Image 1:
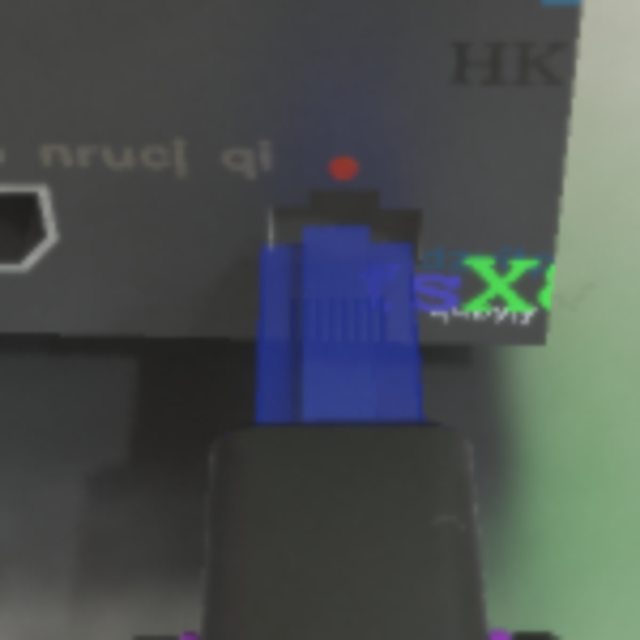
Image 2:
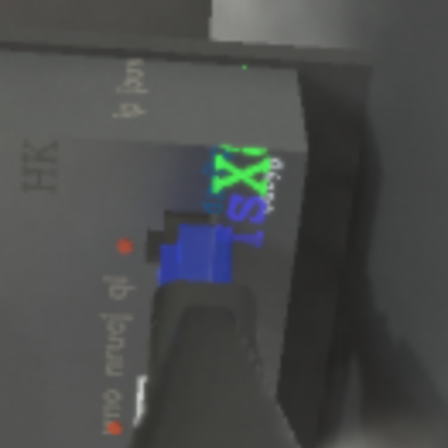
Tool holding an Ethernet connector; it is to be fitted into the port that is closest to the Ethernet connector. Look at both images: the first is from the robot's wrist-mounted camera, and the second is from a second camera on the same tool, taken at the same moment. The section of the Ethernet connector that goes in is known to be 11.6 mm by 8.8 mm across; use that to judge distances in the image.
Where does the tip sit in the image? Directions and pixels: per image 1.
(336, 267)
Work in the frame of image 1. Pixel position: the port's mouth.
(345, 235)
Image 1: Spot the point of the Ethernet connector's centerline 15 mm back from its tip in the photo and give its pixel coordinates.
(340, 466)
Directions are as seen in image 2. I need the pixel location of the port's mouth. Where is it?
(188, 249)
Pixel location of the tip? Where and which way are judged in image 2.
(201, 261)
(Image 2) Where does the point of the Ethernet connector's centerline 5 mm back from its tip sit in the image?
(201, 285)
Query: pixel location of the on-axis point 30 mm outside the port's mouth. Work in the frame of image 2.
(184, 424)
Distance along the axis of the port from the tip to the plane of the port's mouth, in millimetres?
1.5 mm
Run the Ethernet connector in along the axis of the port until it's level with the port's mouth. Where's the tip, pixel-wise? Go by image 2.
(201, 253)
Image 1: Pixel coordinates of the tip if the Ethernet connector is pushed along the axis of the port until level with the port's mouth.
(337, 249)
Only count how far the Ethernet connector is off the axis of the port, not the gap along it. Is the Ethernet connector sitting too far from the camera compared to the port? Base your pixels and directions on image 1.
Yes
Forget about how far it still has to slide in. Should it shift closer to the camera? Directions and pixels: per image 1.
Yes
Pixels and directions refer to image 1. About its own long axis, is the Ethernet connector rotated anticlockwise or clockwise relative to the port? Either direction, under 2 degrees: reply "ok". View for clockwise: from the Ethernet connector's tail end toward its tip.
ok
